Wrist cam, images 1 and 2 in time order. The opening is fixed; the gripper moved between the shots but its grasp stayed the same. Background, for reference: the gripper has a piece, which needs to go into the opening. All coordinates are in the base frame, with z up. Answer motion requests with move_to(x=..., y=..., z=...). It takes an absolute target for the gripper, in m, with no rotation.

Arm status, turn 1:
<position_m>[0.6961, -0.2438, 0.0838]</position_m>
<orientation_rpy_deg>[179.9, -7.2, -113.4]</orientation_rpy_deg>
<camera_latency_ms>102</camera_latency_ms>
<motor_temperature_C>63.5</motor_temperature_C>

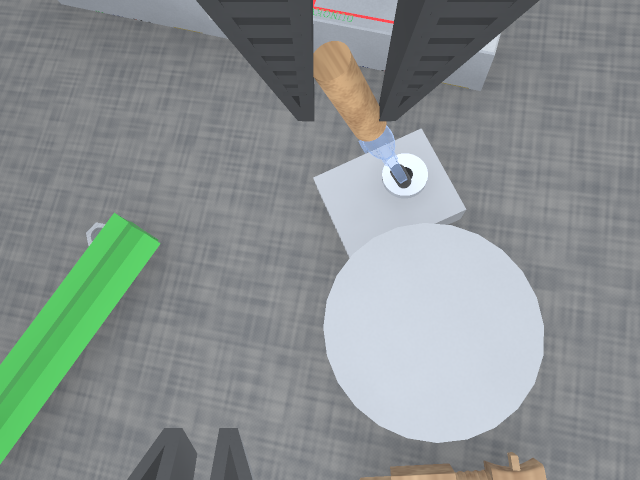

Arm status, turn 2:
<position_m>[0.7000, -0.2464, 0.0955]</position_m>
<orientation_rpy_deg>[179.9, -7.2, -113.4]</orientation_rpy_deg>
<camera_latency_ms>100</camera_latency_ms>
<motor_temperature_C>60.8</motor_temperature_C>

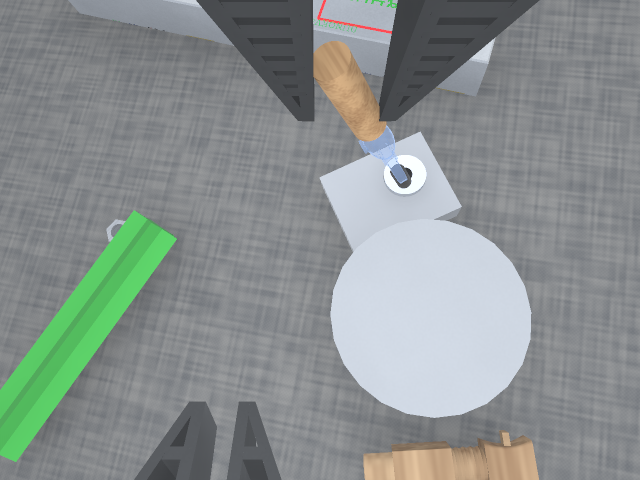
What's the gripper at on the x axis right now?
0.7000
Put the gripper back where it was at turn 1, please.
move_to(x=0.6961, y=-0.2438, z=0.0838)
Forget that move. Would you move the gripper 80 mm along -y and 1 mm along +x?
move_to(x=0.7010, y=-0.3264, z=0.0955)
